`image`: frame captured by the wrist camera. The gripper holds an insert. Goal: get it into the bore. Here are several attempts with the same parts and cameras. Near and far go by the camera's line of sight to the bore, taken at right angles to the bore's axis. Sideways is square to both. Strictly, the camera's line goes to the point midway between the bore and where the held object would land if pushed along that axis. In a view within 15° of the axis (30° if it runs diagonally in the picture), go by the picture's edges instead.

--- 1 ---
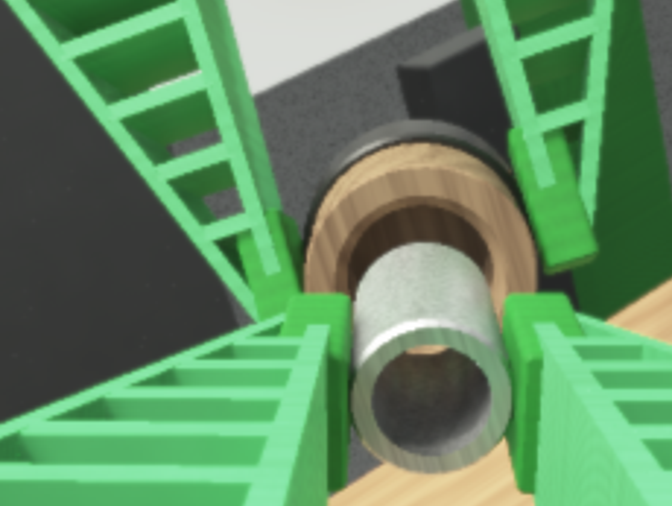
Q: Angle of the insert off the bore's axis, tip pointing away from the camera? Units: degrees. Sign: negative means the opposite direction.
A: 0
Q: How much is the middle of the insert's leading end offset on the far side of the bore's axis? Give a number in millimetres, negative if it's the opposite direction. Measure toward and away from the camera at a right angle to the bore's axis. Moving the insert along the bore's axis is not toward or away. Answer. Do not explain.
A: 0.0
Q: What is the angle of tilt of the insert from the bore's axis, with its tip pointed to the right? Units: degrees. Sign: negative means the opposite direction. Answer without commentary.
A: 0
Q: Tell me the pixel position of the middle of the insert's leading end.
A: (423, 309)
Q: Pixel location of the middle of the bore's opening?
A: (420, 280)
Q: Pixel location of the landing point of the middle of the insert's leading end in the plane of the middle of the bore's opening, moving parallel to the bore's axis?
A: (420, 280)

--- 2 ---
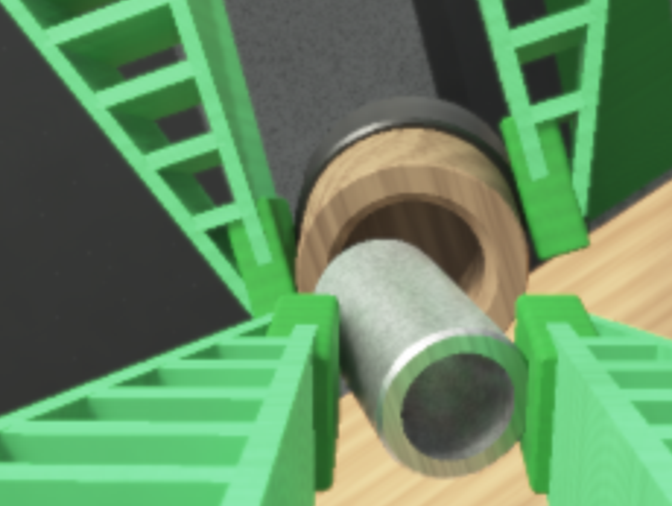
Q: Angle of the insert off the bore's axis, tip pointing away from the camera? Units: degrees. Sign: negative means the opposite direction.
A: 3
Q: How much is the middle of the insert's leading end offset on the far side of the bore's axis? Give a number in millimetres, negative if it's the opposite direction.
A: -1.7
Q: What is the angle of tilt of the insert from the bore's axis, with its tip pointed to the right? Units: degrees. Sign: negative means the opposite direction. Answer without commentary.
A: -16
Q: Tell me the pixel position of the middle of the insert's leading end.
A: (378, 305)
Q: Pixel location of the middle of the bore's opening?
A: (411, 275)
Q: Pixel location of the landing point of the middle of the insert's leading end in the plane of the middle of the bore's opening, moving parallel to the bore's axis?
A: (379, 264)

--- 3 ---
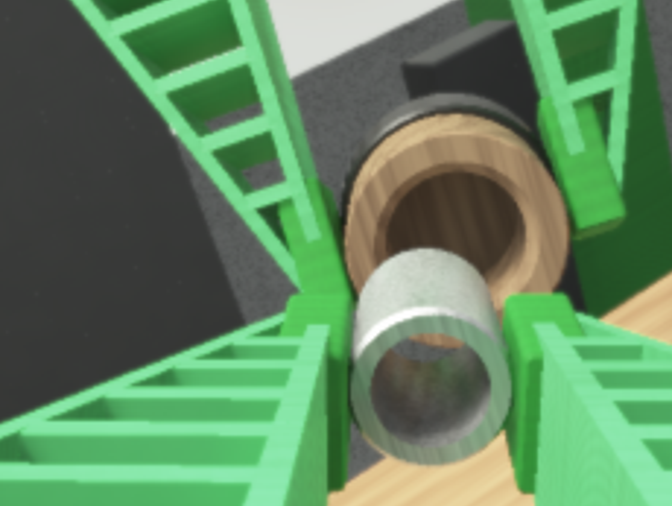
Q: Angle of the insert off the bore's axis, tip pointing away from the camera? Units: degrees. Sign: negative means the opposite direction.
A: 4
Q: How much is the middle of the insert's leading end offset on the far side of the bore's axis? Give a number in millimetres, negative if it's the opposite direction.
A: 2.9
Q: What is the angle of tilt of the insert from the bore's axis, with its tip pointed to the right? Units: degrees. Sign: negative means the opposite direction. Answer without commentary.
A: 0
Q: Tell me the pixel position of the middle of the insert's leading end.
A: (425, 315)
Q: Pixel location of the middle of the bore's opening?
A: (456, 244)
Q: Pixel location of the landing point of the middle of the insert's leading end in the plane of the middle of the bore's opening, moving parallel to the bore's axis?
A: (420, 268)

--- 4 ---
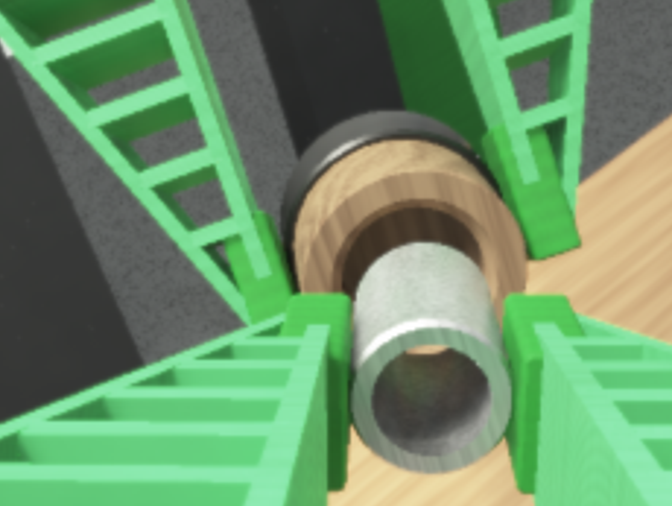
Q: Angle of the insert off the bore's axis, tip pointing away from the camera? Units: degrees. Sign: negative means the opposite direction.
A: 7
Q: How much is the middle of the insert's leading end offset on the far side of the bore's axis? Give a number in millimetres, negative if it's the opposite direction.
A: -2.4
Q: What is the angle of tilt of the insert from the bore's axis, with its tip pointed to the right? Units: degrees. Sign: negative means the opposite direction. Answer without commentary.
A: 6
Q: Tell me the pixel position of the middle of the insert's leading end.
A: (423, 309)
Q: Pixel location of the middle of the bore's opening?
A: (415, 280)
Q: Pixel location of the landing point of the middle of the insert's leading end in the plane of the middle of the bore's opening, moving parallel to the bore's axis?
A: (405, 268)
